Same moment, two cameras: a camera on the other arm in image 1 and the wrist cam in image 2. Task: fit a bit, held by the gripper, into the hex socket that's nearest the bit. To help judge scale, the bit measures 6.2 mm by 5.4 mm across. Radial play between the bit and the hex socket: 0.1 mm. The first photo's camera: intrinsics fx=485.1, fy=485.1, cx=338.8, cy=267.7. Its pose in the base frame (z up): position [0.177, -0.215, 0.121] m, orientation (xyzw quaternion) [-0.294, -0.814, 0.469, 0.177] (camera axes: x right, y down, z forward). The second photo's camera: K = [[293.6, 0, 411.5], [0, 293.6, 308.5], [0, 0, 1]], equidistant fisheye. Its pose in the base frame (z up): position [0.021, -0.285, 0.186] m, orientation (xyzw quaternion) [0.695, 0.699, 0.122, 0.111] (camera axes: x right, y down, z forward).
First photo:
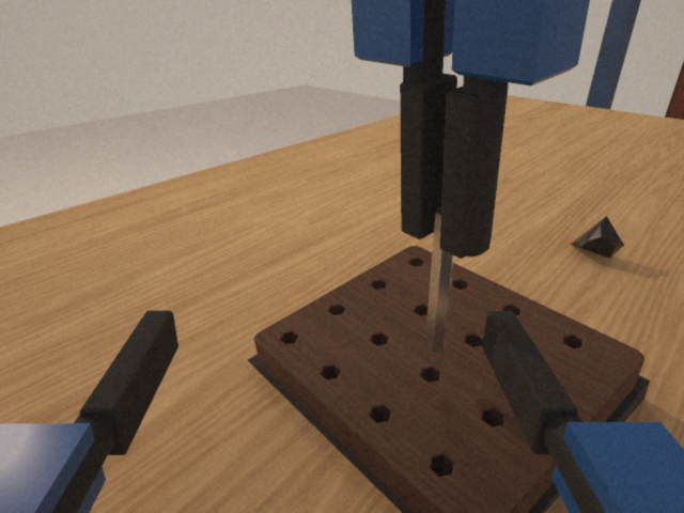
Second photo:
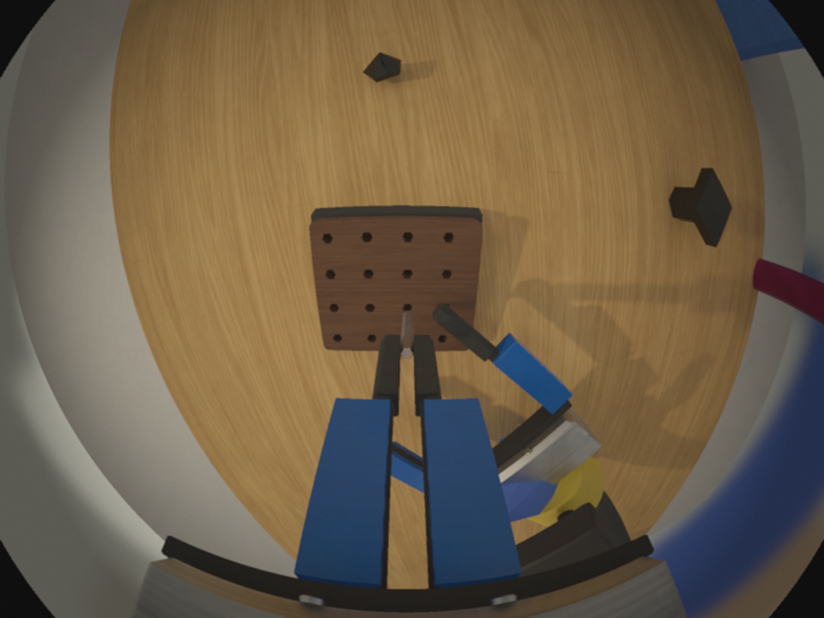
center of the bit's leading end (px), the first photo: [434, 347]
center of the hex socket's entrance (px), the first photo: [430, 374]
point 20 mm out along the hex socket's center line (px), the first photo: [432, 326]
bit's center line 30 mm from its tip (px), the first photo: [442, 261]
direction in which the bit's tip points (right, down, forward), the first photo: [0.03, 0.86, 0.51]
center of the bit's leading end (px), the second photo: [408, 314]
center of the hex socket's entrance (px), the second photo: [407, 308]
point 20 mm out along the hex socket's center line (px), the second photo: [407, 324]
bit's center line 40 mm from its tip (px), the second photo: [407, 348]
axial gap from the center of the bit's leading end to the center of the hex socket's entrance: 10.9 mm
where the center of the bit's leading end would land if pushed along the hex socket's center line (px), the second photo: [408, 306]
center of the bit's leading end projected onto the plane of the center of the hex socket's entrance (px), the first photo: [433, 372]
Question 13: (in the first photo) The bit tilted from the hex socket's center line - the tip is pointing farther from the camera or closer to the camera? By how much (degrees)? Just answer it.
closer, 4 deg
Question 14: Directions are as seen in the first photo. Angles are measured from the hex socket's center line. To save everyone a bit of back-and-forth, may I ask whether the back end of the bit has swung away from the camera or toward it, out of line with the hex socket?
Away
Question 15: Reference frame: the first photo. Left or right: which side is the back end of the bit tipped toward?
Right
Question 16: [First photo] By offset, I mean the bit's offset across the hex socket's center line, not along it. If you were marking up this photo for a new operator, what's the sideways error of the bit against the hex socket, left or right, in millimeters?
Right, 0.9 mm
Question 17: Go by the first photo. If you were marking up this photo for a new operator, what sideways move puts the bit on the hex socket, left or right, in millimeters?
Left, 0.9 mm
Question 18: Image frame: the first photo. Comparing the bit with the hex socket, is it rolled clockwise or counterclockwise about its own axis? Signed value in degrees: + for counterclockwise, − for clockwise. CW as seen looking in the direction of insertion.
0
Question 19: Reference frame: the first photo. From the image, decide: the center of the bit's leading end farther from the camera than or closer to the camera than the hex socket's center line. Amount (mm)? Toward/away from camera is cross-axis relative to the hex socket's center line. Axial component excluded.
farther, 0.6 mm
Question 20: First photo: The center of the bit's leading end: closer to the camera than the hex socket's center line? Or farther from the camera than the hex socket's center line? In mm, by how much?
farther, 0.6 mm
